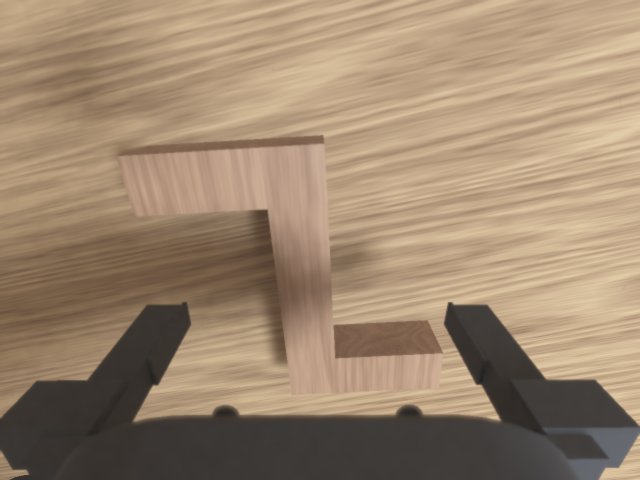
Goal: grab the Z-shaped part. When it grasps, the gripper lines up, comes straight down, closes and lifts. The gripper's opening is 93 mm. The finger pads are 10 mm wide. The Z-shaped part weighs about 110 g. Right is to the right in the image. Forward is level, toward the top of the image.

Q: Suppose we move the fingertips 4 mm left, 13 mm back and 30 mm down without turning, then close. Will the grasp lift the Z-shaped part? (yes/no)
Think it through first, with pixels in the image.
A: Open fingertips: (208, 297) and (409, 297)
Their height above the table: 34 mm
Way in: clear.
Between the pads: nothing. They close 6 mm short of it.
Answer: no
